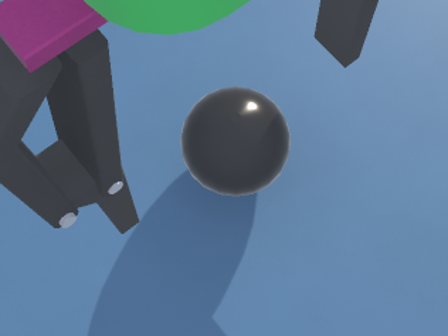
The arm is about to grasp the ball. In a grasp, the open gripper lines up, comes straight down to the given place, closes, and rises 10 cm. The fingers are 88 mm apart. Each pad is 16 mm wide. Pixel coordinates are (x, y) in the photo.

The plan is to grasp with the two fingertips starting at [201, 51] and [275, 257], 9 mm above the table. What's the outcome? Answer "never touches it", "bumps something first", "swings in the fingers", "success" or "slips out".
success
